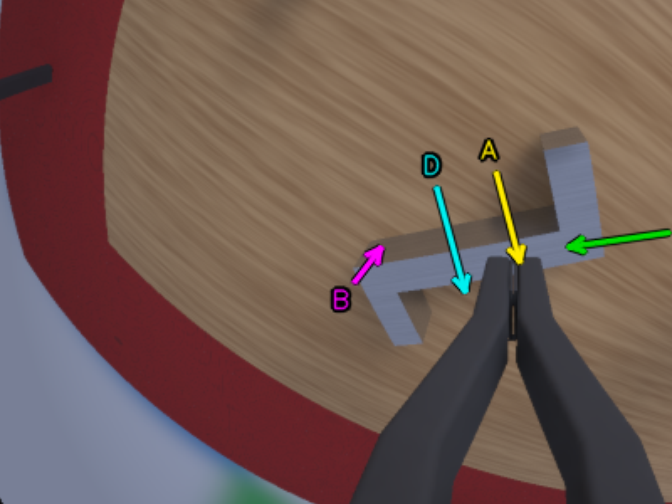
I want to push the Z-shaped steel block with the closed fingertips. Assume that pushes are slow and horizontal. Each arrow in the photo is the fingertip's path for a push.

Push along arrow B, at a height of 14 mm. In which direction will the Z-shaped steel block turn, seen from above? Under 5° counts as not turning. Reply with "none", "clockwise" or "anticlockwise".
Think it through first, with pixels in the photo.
The push goes from (354, 281) to (380, 248).
In the photo, it goes mostly up.
The center of mass is at (474, 249).
The push's line passes left of the center of mass.
Pushing up, left of the center of mass, turns it clockwise.
Answer: clockwise
